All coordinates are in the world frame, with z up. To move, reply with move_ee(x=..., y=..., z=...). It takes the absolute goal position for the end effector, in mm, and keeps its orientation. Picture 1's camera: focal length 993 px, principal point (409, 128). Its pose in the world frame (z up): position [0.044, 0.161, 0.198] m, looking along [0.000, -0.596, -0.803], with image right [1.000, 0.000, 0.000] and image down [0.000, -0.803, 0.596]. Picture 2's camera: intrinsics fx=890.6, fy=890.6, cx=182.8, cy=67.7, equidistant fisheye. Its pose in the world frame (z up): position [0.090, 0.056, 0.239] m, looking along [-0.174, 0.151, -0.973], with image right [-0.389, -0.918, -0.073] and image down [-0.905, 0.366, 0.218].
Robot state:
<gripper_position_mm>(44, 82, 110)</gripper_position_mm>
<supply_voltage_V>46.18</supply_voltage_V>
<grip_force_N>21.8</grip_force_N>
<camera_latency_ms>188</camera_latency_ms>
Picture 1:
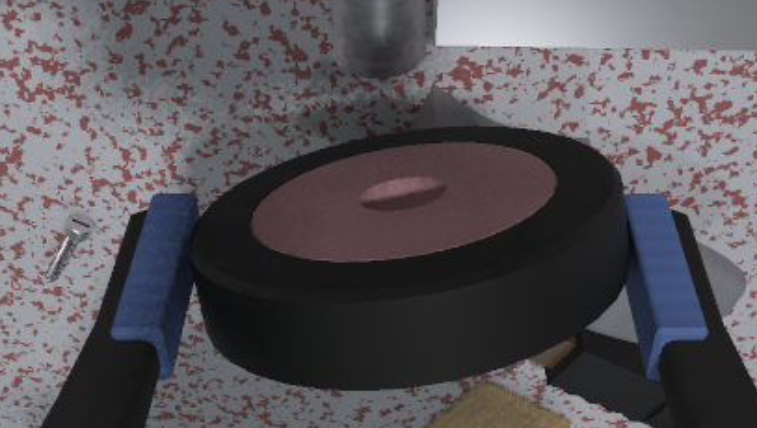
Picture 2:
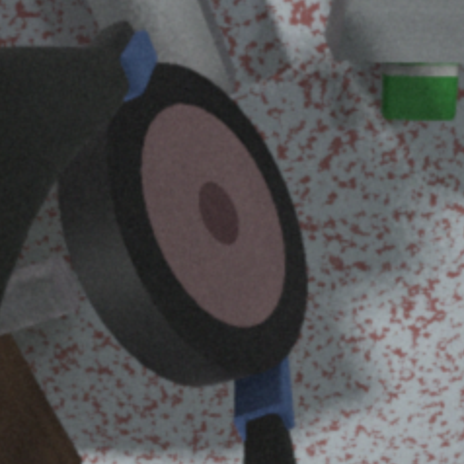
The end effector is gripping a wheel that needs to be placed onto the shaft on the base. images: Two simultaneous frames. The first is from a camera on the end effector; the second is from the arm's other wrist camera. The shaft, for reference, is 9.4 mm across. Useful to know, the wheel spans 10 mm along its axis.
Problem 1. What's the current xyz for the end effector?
(44, 82, 110)

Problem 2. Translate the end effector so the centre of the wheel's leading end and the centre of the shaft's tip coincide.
move_ee(x=42, y=101, z=110)
